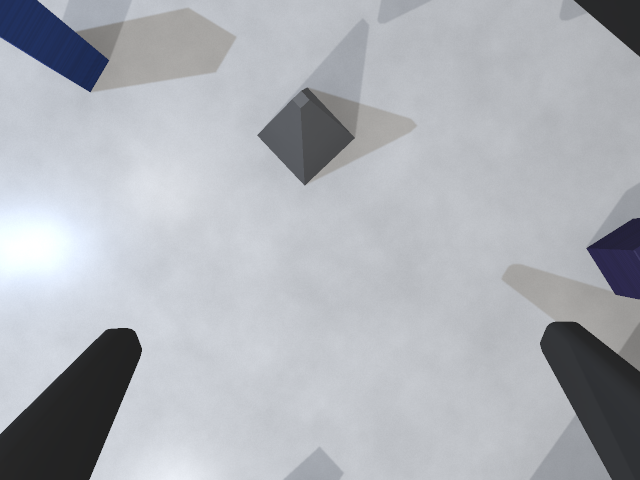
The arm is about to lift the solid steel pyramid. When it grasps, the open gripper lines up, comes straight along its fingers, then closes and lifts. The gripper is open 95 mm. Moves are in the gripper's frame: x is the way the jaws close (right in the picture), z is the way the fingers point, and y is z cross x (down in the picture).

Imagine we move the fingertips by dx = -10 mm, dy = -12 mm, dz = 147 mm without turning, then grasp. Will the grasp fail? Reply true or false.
true

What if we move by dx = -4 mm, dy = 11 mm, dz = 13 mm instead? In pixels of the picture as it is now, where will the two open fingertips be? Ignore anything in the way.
(154, 332) and (490, 327)

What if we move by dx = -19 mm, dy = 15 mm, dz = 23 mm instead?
(122, 320) and (427, 315)

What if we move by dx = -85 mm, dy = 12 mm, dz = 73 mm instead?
(22, 235) and (243, 232)

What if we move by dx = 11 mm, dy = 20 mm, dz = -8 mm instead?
(194, 423) and (582, 417)

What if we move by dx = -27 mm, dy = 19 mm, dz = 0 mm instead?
(54, 395) and (416, 389)

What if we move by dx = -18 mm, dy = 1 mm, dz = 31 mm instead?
(126, 267) and (431, 262)
